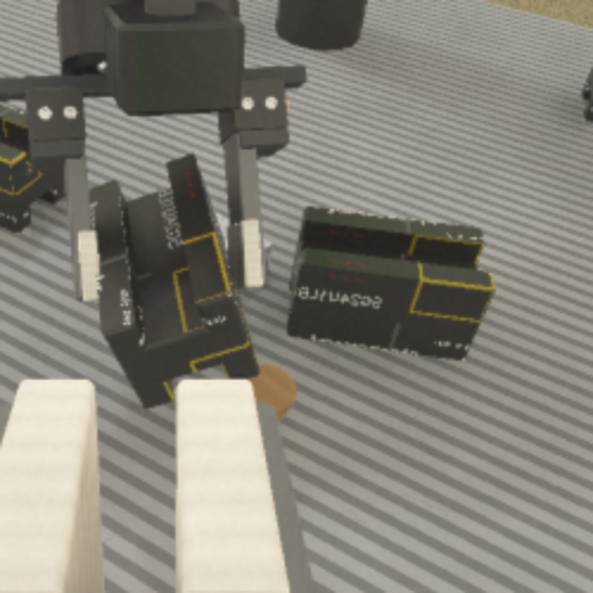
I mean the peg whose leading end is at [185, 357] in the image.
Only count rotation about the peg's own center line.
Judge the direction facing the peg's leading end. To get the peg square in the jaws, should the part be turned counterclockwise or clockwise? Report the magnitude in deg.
20° clockwise
